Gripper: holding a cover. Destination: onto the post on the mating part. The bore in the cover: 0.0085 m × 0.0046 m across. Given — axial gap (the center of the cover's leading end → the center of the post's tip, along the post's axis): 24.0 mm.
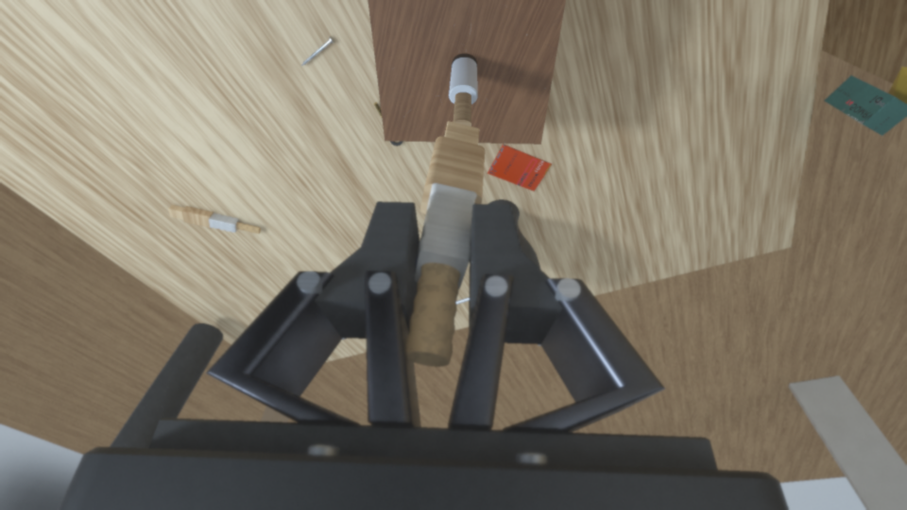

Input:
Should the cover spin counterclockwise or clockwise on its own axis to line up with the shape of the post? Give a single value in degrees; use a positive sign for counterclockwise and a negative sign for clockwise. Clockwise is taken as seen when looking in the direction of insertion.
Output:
12

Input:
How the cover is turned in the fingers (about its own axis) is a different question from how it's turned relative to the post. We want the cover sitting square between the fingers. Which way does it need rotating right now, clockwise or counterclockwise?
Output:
It needs rotating counterclockwise, by 12°.

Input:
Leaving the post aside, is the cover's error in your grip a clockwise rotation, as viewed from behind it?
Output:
Yes

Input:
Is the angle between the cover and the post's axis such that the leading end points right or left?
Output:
Right

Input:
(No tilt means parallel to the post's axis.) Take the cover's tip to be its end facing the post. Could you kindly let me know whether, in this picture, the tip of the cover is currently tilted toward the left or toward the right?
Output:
The tip is tilted toward the right.

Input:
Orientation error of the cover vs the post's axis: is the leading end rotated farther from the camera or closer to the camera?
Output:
Closer

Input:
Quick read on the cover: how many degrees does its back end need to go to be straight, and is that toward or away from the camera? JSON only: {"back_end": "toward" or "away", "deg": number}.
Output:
{"back_end": "toward", "deg": 2}

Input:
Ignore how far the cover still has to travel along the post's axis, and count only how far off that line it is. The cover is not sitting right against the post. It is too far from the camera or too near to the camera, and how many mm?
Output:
Too near to the camera, by 7 mm.

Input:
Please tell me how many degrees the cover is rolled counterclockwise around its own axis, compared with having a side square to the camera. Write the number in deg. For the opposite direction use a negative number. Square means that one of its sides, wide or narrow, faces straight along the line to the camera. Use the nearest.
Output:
-5

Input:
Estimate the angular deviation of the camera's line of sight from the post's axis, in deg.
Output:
25 degrees

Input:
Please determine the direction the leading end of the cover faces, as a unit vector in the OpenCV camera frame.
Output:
[0.09, -0.70, 0.71]

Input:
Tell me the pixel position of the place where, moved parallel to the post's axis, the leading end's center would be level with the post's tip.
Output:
(462, 108)

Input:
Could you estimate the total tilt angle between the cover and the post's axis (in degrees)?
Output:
4 degrees
